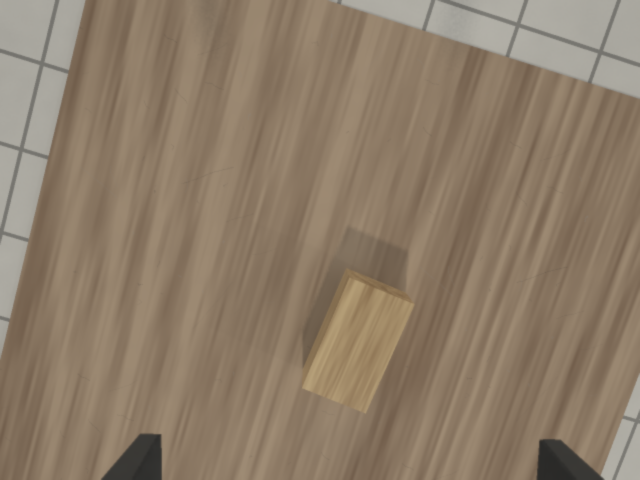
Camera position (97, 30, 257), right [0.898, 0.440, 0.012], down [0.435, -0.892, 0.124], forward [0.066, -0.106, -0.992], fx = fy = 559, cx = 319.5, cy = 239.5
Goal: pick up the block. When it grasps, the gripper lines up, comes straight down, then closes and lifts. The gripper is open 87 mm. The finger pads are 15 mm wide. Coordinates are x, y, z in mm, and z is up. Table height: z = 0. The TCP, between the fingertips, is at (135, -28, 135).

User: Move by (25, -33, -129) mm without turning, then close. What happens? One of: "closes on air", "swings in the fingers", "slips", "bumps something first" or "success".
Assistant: slips

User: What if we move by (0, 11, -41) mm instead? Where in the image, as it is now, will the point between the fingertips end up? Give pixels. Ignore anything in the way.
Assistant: (357, 364)

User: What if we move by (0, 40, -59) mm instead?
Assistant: (393, 267)

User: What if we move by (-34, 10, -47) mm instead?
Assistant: (255, 314)

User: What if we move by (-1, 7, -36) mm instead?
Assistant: (348, 380)

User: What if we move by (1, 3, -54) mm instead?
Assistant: (346, 371)

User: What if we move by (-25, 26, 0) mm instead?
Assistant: (301, 321)
